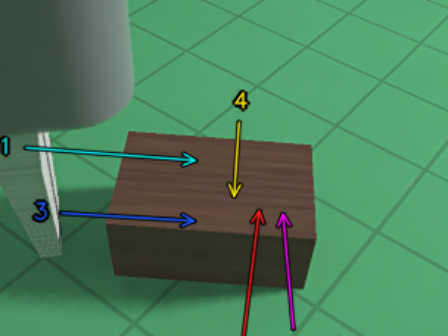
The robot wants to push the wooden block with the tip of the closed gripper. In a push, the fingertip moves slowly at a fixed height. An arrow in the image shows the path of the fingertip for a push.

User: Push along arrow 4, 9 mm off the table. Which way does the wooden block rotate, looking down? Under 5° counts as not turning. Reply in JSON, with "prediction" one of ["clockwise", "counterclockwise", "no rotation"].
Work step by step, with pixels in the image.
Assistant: The push goes from (239, 121) to (234, 196).
In the image, it goes mostly down.
The center of mass is at (214, 209).
The push's line passes right of the center of mass.
Pushing down, right of the center of mass, turns it clockwise.
Answer: {"prediction": "clockwise"}
